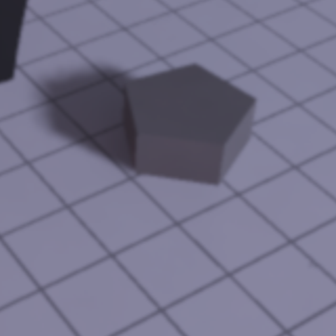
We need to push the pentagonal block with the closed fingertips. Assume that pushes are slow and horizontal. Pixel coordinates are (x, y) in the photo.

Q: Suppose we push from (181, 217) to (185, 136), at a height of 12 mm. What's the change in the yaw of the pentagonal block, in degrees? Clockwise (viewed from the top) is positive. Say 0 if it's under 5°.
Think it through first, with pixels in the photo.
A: In the photo, it goes mostly up.
The center of mass is at (185, 123).
The push's line passes through the center of mass.
Pushing up, through the center of mass, slides it with almost no turn.
Answer: 0
